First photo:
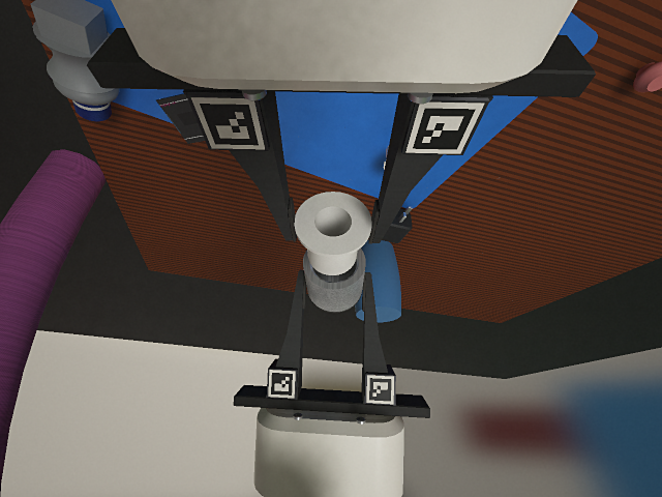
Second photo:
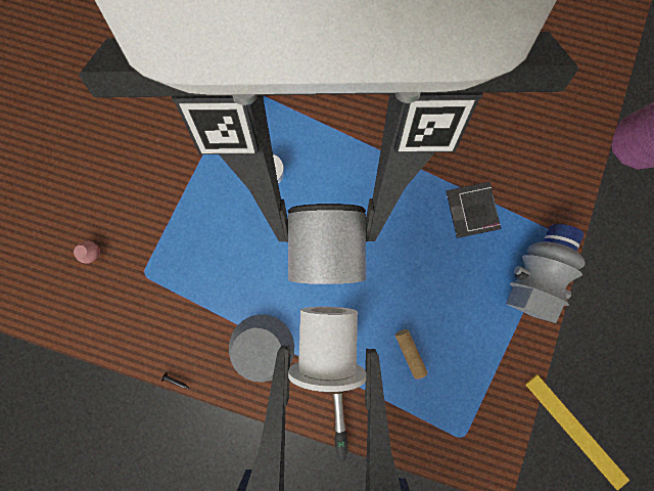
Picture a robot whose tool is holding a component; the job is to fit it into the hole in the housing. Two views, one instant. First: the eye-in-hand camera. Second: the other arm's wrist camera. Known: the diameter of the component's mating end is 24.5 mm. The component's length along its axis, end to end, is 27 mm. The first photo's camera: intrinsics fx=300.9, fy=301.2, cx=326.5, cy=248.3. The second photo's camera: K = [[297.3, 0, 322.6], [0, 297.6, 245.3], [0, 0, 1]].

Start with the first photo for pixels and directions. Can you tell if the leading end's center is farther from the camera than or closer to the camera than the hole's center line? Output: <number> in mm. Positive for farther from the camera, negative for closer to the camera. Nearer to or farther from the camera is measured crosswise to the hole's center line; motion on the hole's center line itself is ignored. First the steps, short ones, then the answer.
The first photo: leading end at [332, 253], hole at [334, 261]
The second photo: leading end at [329, 310], hole at [327, 279]
Let g be the gap along the axis, d the offset away from the first photo's camera, and s the offset to the right in the first photo
s ≈ -0.9 mm
In the first photo it looks 3.8 mm out along the axis: 0.54 g + 0.84 d = 3.8
In the second photo it looks 13.4 mm out along the axis: 0.99 g - 0.11 d - 0.01 s = 13.4
Solving: g = 13.1 mm, d = -3.9 mm
So: -3.9

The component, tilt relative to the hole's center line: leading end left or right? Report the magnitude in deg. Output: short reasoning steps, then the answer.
Leading end at [332, 253]
20 mm back along its center line: [332, 231]
If it were straight, that would be at [331, 228]
The difference has a component of 1.3 px right
At about 2.23 px/mm, that's 1.3 / 2.23 = 0.6 mm
Its tail end leans asin(0.6 / 20) = 2° that way, so its leading end points left
So: 2° left

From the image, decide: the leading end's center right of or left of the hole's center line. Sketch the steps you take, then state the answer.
Leading end at [332, 253], hole at [334, 261]
Gap along the axis ≈ 13.0 mm
Pushed straight in, it lands at [332, 267]
Its miss has a component of 1.7 px left
Scale that way ≈ 1.84 px/mm
Offset = 1.7 / 1.84 = 0.9 mm
So: left

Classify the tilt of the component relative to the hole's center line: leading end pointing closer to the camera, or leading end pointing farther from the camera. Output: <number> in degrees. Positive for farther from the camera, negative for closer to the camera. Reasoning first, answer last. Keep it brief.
Leading end at [332, 253]
20 mm back along its center line: [332, 231]
If it were straight, that would be at [331, 228]
The difference has a component of 2.5 px closer to the camera
At about 1.74 px/mm, that's 2.5 / 1.74 = 1.4 mm
Its tail end leans asin(1.4 / 20) = 4° that way, so its leading end points farther from the camera
So: 4

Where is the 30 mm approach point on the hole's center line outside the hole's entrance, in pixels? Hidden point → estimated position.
[333, 226]

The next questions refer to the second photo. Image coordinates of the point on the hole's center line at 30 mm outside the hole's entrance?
[327, 346]

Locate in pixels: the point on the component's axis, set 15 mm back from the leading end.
[328, 345]

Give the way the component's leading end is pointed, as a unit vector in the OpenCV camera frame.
[0.03, -1.00, 0.07]

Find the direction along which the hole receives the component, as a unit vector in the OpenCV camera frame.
[-0.01, -1.00, 0.00]

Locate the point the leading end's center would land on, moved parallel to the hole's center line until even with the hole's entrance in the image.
[328, 280]
